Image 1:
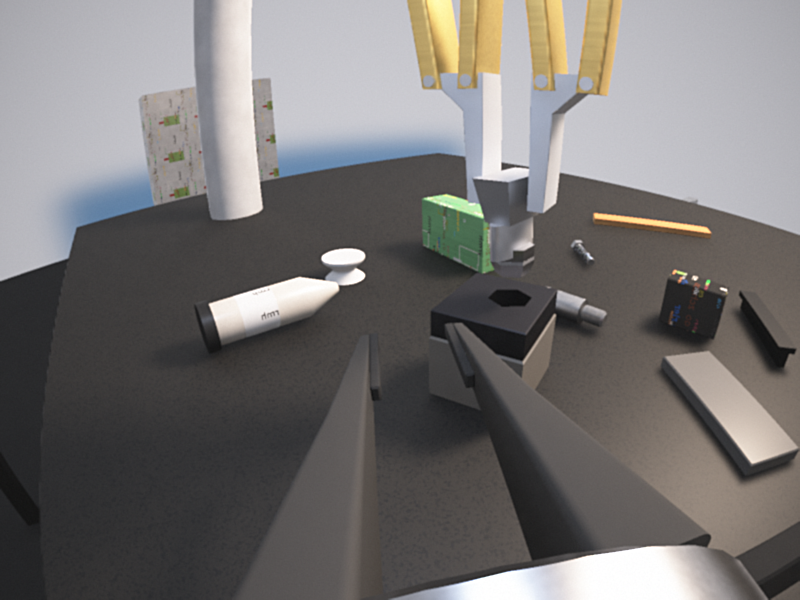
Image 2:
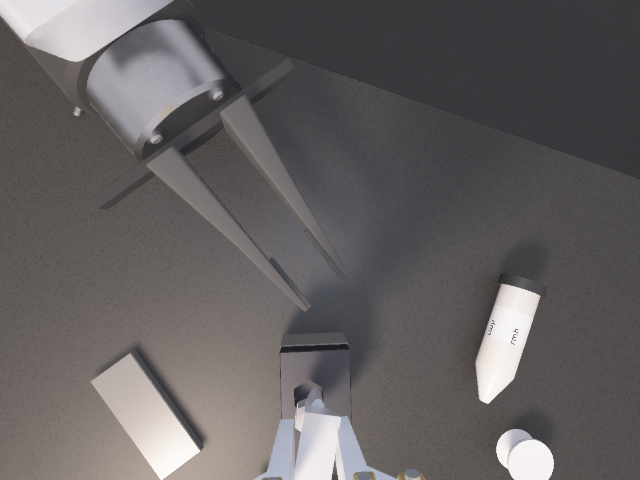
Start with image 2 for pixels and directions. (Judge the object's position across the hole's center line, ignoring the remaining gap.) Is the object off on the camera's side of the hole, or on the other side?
the other side

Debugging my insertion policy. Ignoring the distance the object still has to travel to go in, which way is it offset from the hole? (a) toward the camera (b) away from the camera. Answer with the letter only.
b

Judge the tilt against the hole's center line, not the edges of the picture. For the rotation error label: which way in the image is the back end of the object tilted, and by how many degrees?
Right, 2°

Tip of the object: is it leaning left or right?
Left.

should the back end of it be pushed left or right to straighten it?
left

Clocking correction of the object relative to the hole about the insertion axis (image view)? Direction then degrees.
CCW 11 deg

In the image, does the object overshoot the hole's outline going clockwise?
Yes.

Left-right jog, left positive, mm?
0.6 mm

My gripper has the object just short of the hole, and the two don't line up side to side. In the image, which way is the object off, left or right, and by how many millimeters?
Right, 0.6 mm

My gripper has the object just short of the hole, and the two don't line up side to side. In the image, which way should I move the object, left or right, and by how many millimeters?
Left, 0.6 mm
